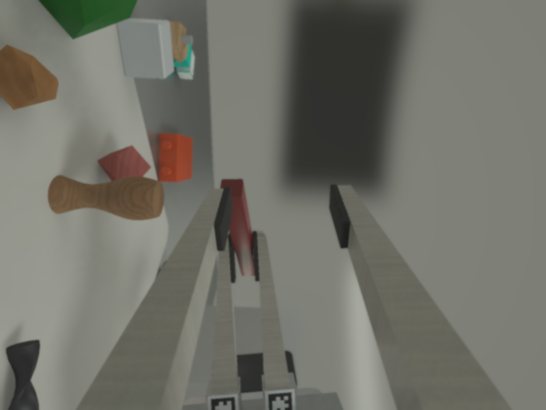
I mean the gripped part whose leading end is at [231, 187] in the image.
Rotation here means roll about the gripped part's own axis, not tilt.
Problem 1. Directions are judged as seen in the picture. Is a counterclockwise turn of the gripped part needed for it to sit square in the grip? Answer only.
yes

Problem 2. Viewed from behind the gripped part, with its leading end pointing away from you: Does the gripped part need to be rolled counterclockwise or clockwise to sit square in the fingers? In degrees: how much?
5° clockwise
